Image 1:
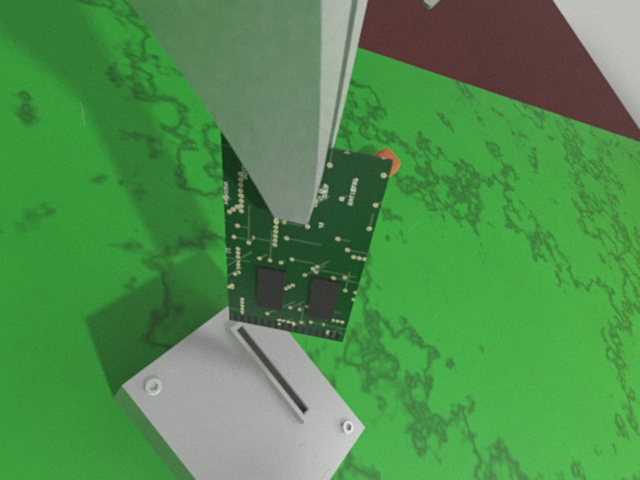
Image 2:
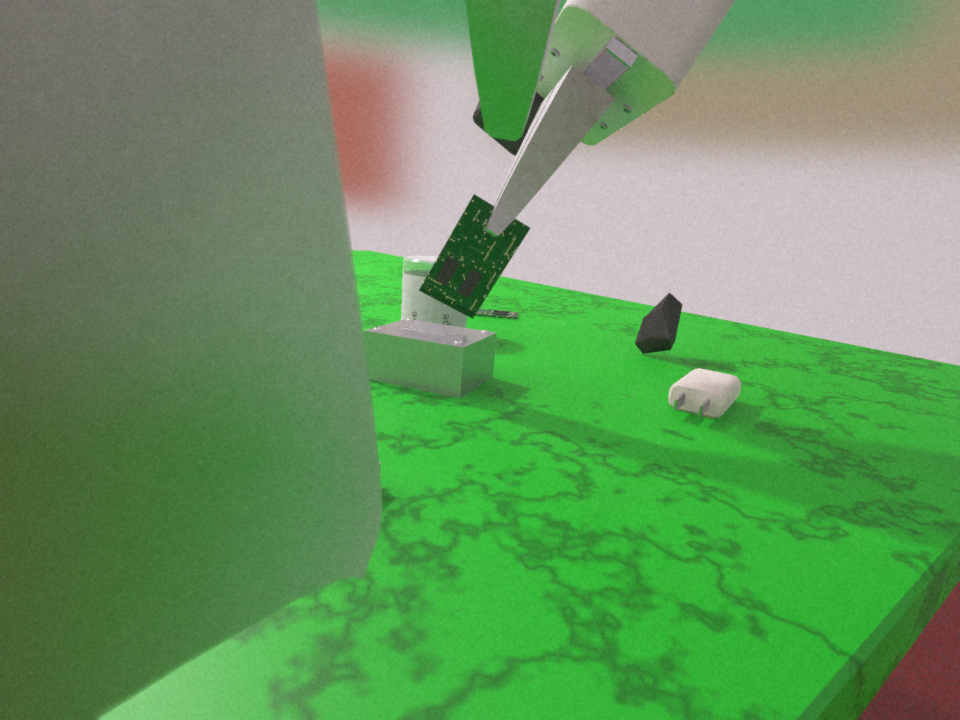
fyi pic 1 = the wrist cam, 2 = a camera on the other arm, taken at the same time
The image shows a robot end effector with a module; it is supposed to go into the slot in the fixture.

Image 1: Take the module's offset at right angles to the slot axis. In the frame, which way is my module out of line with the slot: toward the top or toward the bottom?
top
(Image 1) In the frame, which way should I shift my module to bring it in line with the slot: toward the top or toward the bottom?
bottom
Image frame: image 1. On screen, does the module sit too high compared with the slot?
Yes
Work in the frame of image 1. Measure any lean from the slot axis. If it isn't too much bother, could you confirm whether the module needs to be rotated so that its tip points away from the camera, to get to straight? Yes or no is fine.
No
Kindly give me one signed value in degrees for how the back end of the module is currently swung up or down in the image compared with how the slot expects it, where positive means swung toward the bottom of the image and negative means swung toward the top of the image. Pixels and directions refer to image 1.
-28°
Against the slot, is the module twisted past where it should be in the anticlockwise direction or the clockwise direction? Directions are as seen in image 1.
anticlockwise
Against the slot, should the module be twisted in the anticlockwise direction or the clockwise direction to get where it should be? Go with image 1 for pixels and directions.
clockwise
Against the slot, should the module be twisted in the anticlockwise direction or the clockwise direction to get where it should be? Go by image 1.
clockwise
